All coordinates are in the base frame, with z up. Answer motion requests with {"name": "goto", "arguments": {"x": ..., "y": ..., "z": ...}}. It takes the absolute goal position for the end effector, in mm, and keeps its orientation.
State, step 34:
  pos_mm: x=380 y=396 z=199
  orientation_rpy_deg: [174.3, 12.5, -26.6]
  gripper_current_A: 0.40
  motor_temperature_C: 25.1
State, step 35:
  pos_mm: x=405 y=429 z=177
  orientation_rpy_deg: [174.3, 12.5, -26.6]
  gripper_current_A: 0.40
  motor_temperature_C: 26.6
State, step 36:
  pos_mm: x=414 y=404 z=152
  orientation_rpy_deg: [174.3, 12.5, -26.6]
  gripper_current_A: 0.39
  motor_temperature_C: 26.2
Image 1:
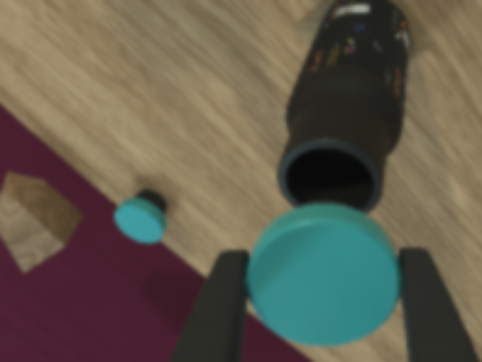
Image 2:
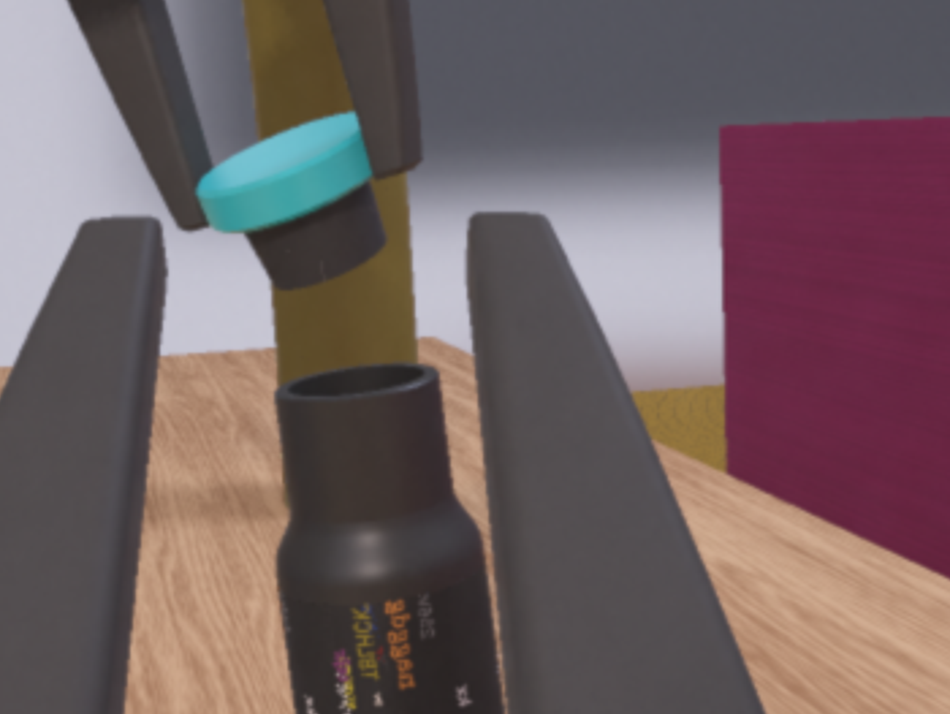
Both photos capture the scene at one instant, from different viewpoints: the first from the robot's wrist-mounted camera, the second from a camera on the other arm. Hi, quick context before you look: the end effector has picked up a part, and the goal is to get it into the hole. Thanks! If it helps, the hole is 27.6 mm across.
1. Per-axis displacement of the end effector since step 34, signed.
x=34 y=8 z=-47
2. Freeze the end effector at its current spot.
{"name": "goto", "arguments": {"x": 414, "y": 404, "z": 152}}
